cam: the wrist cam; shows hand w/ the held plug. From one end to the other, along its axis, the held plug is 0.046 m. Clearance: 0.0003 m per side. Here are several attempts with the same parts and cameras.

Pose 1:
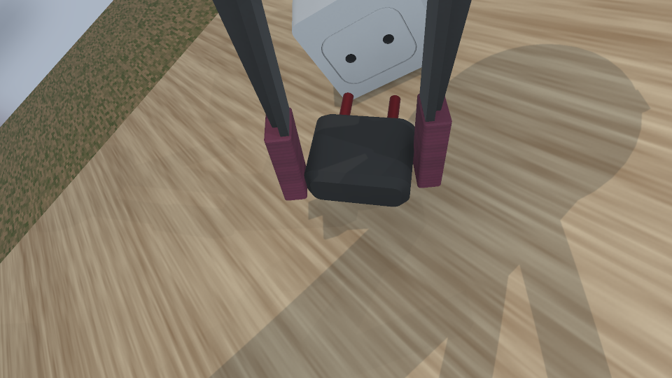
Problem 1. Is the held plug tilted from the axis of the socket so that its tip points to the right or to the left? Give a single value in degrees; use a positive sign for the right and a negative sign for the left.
+13

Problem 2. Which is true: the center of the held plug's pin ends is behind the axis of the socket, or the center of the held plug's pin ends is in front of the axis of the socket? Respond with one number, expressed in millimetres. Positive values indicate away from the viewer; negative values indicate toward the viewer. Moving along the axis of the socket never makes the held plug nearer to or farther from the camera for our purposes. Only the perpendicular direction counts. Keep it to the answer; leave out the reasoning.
-0.6

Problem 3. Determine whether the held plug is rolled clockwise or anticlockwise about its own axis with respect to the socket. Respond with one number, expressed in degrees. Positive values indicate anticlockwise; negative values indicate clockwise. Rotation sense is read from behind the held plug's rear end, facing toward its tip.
-25

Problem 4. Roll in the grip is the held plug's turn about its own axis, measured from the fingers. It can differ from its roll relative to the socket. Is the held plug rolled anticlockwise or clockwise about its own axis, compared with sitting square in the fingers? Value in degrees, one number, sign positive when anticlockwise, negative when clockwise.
+1

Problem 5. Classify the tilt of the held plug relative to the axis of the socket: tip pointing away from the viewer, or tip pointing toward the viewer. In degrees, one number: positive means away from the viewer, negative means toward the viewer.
-3

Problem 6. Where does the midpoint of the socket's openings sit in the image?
(369, 49)

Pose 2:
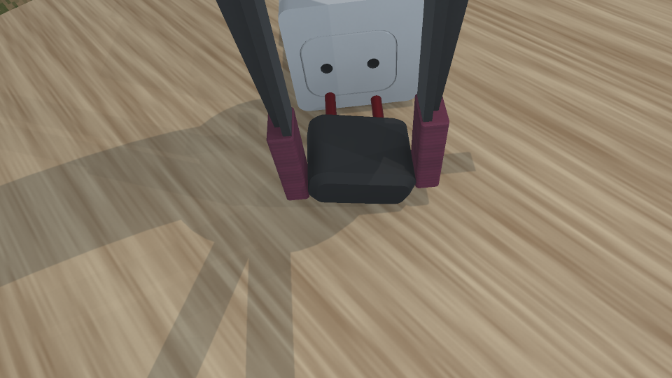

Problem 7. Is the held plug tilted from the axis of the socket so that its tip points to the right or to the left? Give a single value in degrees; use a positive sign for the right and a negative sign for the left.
0

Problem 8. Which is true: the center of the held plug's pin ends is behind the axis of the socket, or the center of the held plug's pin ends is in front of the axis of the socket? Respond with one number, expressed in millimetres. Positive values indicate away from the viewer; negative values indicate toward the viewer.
+7.3

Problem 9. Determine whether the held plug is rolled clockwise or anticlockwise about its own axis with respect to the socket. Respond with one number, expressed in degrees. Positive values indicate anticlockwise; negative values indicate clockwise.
-14

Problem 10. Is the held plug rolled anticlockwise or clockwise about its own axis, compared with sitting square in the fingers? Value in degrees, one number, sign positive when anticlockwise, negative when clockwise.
-14

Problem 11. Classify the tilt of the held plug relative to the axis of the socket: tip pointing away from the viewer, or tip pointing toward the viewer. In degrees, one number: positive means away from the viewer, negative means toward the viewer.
-5

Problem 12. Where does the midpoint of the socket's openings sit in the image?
(349, 66)

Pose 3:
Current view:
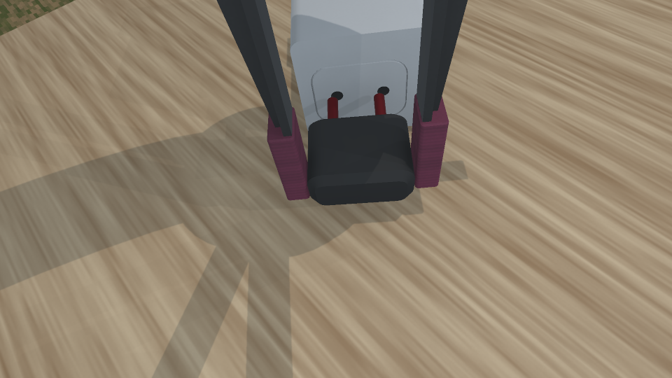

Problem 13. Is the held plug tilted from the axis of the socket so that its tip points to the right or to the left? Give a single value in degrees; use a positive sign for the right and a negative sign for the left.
+2

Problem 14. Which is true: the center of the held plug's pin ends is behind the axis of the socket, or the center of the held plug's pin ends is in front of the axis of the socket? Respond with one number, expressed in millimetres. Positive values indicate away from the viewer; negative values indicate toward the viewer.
+0.6

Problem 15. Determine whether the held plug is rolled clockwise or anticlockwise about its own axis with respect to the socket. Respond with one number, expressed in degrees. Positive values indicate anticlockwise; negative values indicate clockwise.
0

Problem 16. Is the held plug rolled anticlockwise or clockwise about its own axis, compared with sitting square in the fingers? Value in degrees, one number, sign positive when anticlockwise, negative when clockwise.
0

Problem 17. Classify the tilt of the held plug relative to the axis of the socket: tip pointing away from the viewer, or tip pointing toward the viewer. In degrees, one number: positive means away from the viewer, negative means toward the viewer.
-3

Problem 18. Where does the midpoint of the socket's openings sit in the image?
(360, 93)
